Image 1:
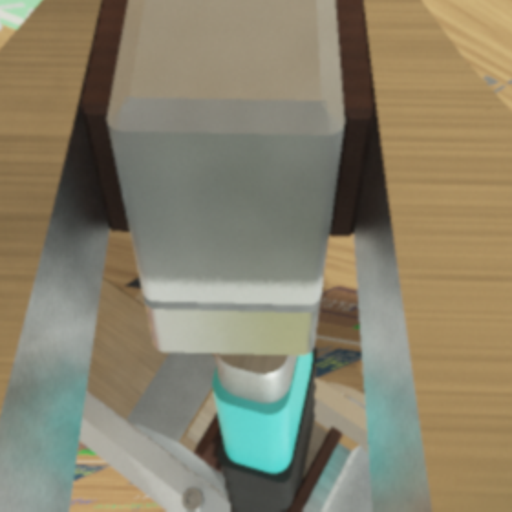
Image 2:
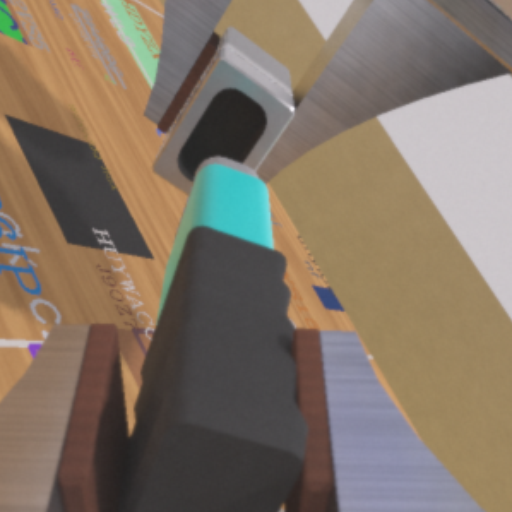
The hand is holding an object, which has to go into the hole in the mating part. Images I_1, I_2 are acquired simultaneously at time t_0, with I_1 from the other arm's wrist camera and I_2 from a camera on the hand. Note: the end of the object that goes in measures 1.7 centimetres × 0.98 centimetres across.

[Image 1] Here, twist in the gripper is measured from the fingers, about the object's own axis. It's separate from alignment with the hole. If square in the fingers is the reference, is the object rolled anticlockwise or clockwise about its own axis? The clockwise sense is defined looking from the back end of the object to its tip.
Clockwise

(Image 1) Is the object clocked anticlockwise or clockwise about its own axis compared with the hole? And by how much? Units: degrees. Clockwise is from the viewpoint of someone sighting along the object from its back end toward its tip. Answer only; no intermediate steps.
14.1° anticlockwise

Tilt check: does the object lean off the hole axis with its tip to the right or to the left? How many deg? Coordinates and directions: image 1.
2.6° left

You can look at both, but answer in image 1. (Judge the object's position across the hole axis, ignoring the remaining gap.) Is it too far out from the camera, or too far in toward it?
Too far out from the camera, 4 mm.

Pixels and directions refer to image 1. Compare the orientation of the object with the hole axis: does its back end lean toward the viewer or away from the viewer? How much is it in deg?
0.5° away
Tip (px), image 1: (262,308)
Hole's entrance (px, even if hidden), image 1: (236,247)
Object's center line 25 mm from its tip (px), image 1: (267,381)
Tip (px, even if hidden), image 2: (216,212)
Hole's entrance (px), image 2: (221,141)
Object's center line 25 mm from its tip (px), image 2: (212,288)
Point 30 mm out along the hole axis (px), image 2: (211,198)
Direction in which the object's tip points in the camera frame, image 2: [0.00, -0.59, 0.81]
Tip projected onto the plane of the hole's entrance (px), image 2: (223,169)
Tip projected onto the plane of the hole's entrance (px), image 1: (264,216)

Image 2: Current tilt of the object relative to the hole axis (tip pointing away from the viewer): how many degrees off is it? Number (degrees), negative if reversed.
-1.5

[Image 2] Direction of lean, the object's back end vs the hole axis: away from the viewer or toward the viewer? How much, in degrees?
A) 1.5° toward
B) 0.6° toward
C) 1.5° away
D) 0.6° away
C

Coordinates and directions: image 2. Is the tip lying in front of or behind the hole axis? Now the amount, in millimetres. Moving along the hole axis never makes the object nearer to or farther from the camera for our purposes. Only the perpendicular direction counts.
5 mm behind
